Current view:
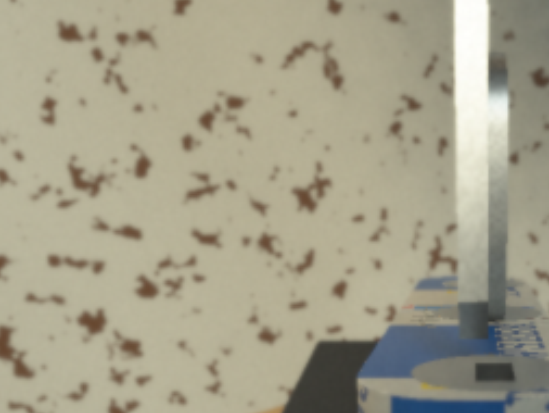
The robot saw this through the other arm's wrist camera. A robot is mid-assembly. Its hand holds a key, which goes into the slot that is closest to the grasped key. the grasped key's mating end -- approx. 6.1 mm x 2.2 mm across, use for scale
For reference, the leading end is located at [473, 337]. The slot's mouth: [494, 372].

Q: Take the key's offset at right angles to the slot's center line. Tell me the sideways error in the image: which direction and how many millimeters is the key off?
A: Left, 1.5 mm
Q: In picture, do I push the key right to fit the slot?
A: Yes
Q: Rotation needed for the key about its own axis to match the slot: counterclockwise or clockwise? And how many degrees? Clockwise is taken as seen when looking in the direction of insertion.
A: 0°
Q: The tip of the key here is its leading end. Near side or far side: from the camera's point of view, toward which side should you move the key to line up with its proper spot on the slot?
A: Near side
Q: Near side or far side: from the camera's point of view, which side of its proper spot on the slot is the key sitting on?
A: Far side
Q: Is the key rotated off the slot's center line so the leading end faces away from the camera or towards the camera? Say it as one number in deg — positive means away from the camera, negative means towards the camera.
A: -2
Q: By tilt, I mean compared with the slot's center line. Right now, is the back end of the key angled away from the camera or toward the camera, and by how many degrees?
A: Away from the camera, 2 degrees
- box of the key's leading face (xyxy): [459, 335, 488, 339]
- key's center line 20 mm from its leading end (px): [471, 69]
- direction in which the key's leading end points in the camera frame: [0.01, 1.00, 0.09]
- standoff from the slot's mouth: 2.0 mm
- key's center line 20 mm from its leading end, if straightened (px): [473, 67]
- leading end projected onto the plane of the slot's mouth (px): [473, 363]
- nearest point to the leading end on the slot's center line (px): [494, 344]
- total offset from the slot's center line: 3.4 mm
